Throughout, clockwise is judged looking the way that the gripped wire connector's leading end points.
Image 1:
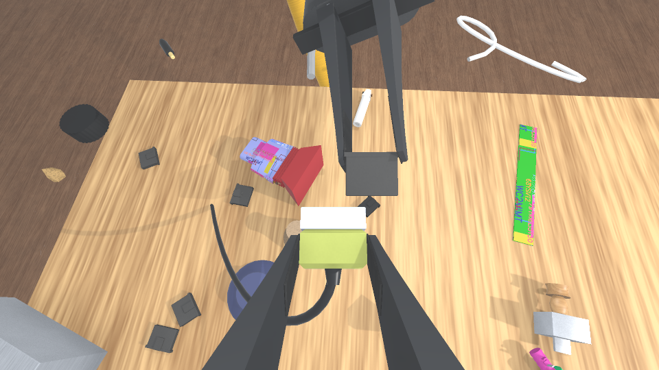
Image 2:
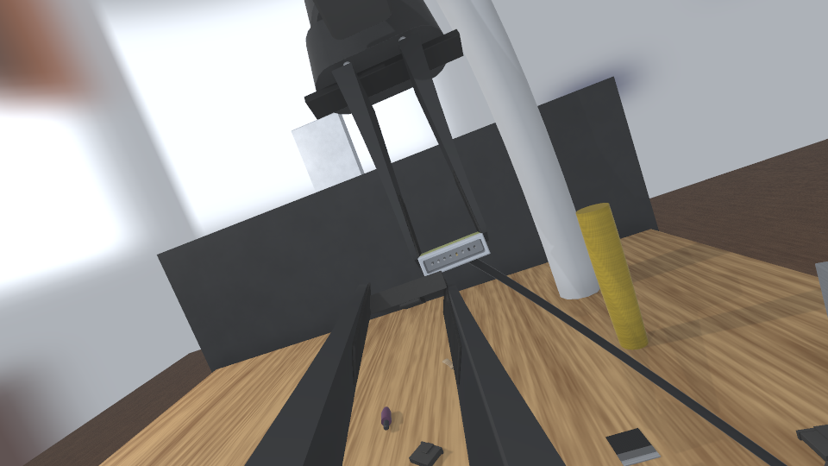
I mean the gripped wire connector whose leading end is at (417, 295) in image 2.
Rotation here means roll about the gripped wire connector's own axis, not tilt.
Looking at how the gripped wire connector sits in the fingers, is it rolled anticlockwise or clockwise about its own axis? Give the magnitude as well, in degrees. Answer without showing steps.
18° anticlockwise
